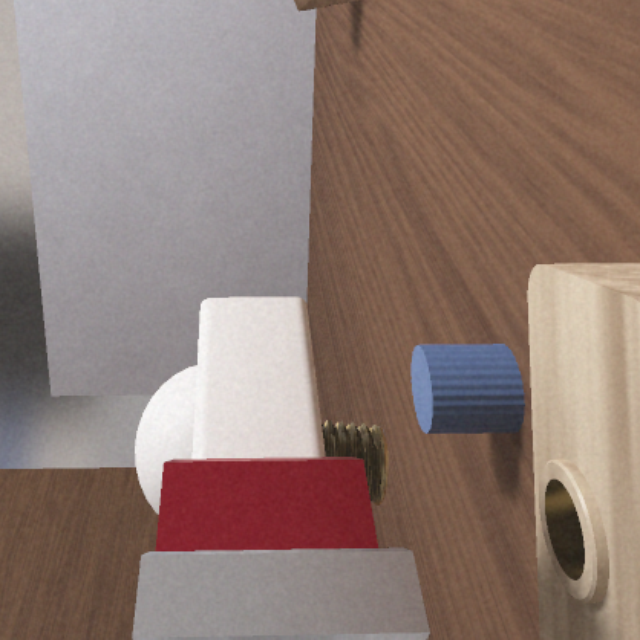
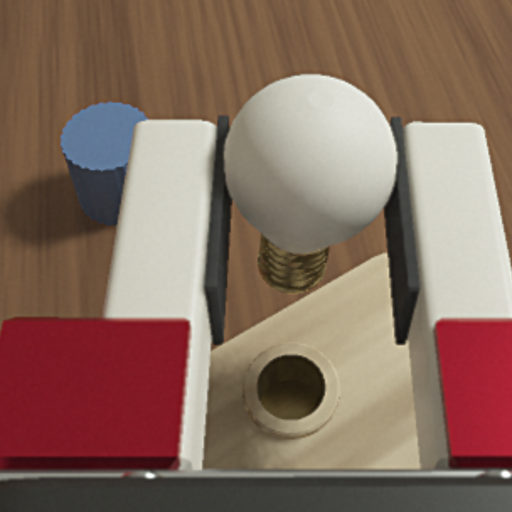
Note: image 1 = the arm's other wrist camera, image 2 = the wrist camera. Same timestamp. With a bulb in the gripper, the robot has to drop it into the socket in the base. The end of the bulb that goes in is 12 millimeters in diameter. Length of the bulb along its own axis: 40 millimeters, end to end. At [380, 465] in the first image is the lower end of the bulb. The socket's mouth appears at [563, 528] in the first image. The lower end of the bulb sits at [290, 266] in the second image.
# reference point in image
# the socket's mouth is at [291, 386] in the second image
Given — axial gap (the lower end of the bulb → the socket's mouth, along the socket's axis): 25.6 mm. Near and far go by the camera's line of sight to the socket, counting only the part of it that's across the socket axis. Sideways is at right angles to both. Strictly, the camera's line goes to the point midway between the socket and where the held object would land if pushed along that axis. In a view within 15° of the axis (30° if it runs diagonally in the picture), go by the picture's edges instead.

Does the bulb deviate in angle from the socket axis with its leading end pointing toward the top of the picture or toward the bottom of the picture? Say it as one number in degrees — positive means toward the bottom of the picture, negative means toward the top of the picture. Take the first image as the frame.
+6

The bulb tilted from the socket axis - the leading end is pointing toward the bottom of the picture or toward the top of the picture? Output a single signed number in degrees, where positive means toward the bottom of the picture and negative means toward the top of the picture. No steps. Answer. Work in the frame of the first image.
+6

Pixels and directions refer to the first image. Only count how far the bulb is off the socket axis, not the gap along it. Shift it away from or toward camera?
Toward

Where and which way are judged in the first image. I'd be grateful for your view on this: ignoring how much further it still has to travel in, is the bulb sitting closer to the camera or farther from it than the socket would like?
farther
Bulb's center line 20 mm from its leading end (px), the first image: [258, 451]
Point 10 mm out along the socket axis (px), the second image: [291, 363]
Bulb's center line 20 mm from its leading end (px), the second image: [304, 191]
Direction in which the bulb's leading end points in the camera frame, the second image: [-0.12, 0.69, 0.71]
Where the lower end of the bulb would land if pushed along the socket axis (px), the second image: [290, 334]
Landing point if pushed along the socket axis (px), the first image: [536, 463]
